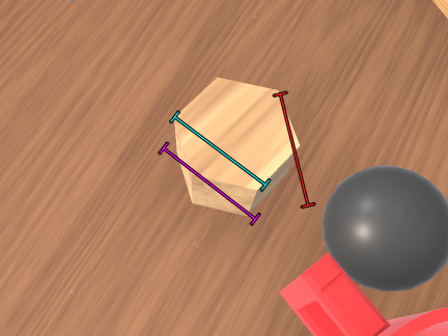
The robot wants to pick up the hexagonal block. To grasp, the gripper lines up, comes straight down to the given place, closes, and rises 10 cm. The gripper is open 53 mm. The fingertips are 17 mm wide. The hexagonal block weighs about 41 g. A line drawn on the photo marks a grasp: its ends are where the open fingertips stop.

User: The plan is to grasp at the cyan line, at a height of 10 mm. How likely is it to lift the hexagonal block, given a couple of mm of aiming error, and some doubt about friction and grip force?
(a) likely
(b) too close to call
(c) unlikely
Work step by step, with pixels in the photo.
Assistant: Open fingertips: [174, 116] and [265, 184]
Way in: a finger hits the hexagonal block at [263, 177].
Answer: c
